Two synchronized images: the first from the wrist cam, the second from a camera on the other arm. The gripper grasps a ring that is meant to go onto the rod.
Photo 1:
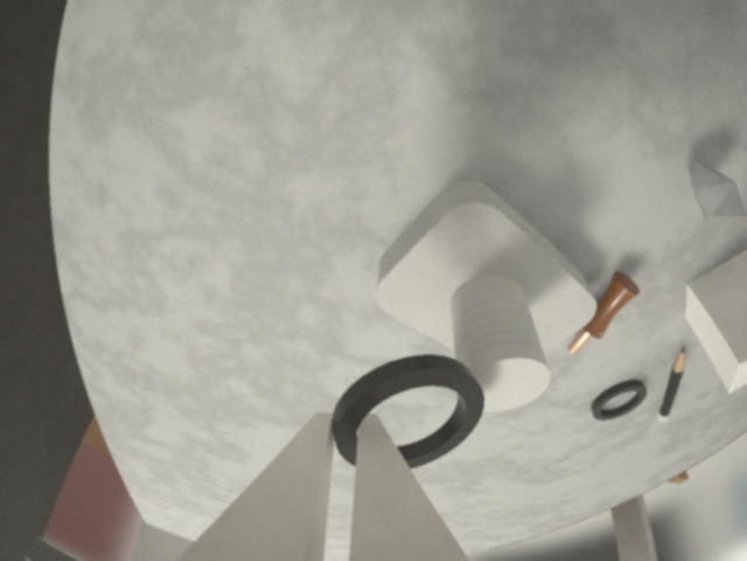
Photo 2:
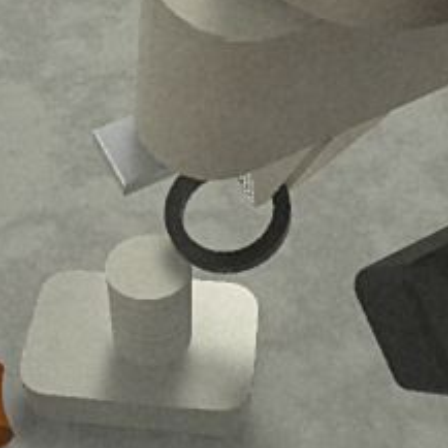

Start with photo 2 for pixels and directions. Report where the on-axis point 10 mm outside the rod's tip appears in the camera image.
(147, 243)
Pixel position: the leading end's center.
(228, 216)
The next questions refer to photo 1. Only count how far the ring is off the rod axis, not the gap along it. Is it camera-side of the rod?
Yes.
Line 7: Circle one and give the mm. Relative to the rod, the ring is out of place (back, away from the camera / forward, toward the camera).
Forward, toward the camera, 7 mm
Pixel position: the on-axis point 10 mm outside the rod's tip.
(510, 419)
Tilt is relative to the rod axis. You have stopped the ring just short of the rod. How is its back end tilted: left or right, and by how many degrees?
Right, 19°
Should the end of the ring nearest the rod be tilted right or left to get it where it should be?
right
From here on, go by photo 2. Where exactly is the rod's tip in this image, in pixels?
(148, 266)
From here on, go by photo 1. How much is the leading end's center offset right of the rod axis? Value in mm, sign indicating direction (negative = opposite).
-26
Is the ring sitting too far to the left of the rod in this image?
Yes
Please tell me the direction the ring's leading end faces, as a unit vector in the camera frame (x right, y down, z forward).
[-0.23, -0.45, 0.86]
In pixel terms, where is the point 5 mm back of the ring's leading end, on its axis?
(412, 427)
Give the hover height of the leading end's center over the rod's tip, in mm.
8
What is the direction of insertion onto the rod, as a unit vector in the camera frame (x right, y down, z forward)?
[0.07, -0.63, 0.77]
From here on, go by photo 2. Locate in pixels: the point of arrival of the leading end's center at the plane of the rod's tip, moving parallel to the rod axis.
(227, 235)
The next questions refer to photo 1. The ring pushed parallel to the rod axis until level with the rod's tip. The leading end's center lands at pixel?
(407, 384)
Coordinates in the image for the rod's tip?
(505, 387)
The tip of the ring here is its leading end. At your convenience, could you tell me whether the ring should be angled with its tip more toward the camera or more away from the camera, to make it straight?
Toward
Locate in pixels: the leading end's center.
(406, 412)
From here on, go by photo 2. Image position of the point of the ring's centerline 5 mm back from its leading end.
(226, 208)
